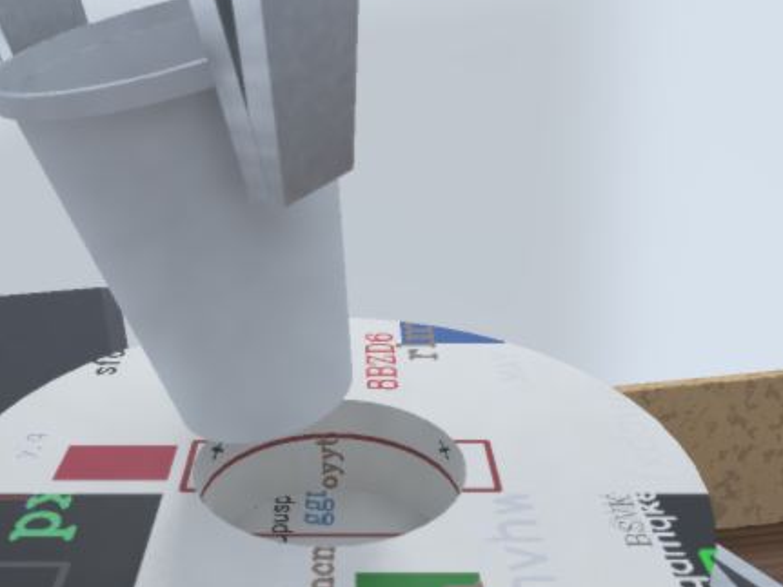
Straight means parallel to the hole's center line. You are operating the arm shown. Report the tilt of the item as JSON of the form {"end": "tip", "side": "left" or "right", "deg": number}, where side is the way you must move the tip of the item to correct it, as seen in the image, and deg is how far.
{"end": "tip", "side": "left", "deg": 11}
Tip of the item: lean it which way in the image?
Left
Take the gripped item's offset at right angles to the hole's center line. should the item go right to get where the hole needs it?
yes
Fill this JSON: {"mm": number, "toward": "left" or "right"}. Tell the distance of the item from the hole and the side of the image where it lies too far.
{"mm": 8.3, "toward": "left"}
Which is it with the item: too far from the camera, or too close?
Too far from the camera, 5.9 mm.
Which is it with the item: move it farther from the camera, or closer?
Move it closer to the camera, 5.9 mm.
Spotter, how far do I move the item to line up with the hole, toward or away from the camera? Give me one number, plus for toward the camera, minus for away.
+5.9 mm
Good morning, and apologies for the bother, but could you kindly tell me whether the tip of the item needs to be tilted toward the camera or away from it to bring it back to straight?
Toward
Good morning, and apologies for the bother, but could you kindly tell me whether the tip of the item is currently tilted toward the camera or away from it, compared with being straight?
Away
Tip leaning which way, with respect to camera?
Away from the camera.
